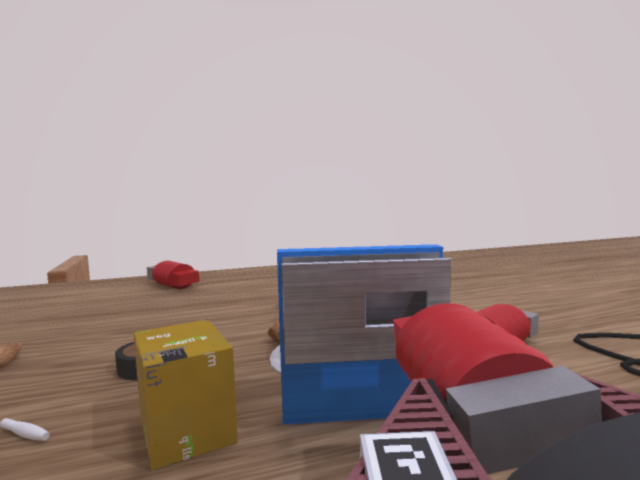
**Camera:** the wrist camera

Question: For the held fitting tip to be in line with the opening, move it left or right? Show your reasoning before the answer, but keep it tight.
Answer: Tip at [426, 329], opening at [396, 308]
Gap along the axis ≈ 29.9 mm
Pushed straight in, it lands at [407, 308]
Its miss has a component of 10.4 px right
Scale that way ≈ 1.94 px/mm
Offset = 10.4 / 1.94 = 5.4 mm
Answer: left

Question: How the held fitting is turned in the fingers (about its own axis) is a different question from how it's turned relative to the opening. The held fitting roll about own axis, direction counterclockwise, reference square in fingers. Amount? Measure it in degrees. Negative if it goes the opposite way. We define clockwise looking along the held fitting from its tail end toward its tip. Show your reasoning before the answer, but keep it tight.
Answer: Across its tip, its midline runs from [395, 334] to [457, 323]
Square in the fingers, that would run from [395, 331] to [457, 327]
So it's rolled about 7° counterclockwise
Answer: +7

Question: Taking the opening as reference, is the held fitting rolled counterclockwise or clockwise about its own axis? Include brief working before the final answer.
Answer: Across its tip, its midline runs from [395, 334] to [457, 323]
Matched to the opening, that would run from [395, 331] to [457, 327]
So it's rolled about 7° counterclockwise
Answer: counterclockwise

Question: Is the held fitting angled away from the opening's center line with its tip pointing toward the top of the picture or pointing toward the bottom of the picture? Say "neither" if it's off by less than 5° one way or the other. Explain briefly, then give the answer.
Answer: Tip at [426, 329]
50 mm back along its center line: [484, 383]
If it were straight, that would be at [479, 384]
The difference has a component of 1.2 px toward the top of the picture
At about 2.98 px/mm, that's 1.2 / 2.98 = 0.4 mm
Its tail end leans asin(0.4 / 50) = 0° that way
Answer: neither

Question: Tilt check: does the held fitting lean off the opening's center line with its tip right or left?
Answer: left

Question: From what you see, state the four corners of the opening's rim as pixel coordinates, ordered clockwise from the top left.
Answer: [366, 294], [427, 291], [426, 323], [366, 325]

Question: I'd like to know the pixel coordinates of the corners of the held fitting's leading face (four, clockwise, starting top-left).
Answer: [393, 319], [456, 308], [459, 338], [397, 350]

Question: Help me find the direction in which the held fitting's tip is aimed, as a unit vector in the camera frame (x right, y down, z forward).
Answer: [-0.11, -0.13, 0.99]

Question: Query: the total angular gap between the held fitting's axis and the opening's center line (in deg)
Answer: 2°
